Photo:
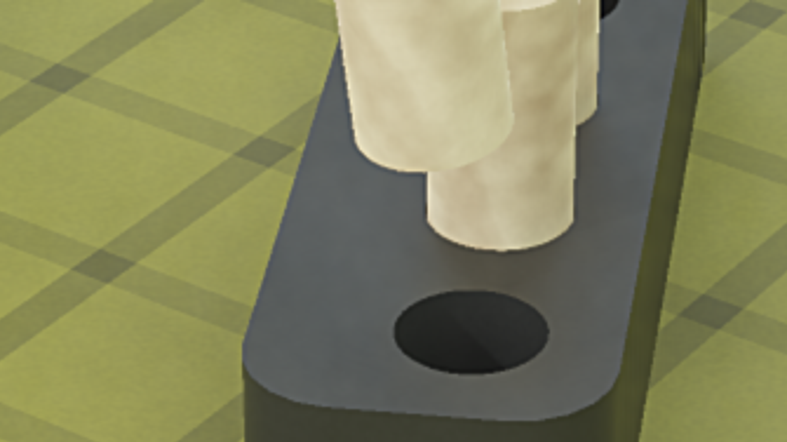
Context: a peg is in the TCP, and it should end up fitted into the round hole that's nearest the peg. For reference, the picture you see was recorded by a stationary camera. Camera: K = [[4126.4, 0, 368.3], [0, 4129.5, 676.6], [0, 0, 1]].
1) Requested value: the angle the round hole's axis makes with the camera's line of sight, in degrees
57 deg

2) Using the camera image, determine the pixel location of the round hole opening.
[471, 331]

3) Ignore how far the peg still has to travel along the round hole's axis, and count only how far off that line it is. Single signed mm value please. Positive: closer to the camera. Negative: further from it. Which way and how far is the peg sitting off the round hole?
2.3

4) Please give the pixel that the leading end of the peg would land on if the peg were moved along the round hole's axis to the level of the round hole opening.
[433, 346]

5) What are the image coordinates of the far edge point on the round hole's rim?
[471, 289]

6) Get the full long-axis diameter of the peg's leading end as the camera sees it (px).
159 px

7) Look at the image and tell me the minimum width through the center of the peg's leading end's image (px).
89 px

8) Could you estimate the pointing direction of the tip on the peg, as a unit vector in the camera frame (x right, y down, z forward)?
[0.12, 0.74, 0.66]

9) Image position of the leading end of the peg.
[434, 125]

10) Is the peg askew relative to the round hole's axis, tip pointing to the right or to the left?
Right

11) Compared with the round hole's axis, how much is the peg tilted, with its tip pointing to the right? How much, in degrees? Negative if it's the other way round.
+6

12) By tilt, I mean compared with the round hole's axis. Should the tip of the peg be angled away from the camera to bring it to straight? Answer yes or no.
no

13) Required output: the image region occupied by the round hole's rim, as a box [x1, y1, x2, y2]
[393, 289, 549, 375]

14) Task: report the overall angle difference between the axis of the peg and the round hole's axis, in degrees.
8 deg
